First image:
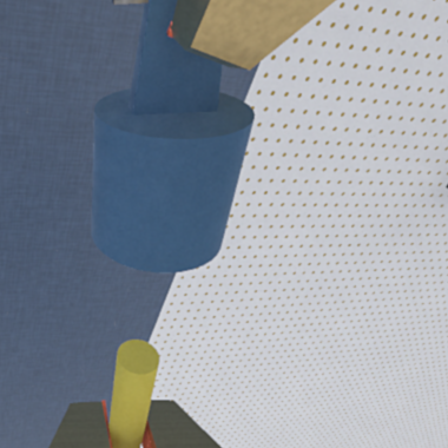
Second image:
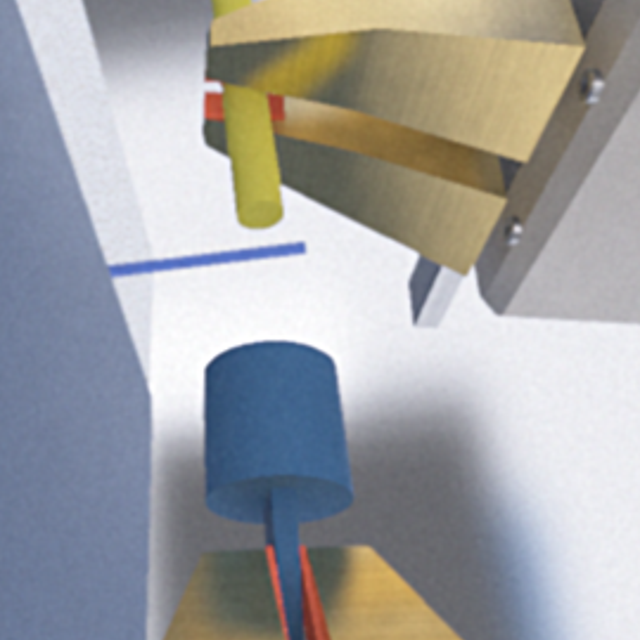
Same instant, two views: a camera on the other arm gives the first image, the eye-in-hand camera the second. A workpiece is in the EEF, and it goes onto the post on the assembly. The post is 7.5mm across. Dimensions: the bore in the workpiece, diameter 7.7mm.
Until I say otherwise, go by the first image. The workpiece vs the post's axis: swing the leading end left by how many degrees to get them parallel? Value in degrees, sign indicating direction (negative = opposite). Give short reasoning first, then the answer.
Leading end at [154, 233]
20 mm back along its center line: [174, 89]
If it were straight, that would be at [177, 91]
The difference has a component of 3.4 px left
At about 9.17 px/mm, that's 3.4 / 9.17 = 0.4 mm
Its back end leans asin(0.4 / 20) = 1° that way, so its leading end points right
Answer: 1
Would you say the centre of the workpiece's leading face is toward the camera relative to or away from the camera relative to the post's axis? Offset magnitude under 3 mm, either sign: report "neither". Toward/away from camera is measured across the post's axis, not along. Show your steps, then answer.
The first image: leading end at [154, 233], post at [138, 356]
The second image: leading end at [269, 370], post at [260, 215]
Let g be the gap along the axis, d the offset away from the first image's camera, and s the offset to the right in the first image
s ≈ -0.6 mm
In the first image it looks 17.1 mm out along the axis: 0.61 g + 0.8 d = 17.1
In the second image it looks 20.8 mm out along the axis: 0.79 g - 0.28 d - 0.54 s = 20.8
Solving: g = 26.4 mm, d = 1.3 mm
Answer: neither
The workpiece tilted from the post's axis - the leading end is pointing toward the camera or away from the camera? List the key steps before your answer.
If it were straight, the workpiece would be seen about 53° from end-on
It's seen about 56° from end-on
Its back end leans 56 - 53 = 3° away from the camera, so its leading end points toward the camera
Answer: toward
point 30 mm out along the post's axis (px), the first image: [161, 218]
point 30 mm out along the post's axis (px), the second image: [284, 395]
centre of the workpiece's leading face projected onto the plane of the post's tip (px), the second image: [249, 216]
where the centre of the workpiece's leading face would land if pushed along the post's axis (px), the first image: [136, 348]
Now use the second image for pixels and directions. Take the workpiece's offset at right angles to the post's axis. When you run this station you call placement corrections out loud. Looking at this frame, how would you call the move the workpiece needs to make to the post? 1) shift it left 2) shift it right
2
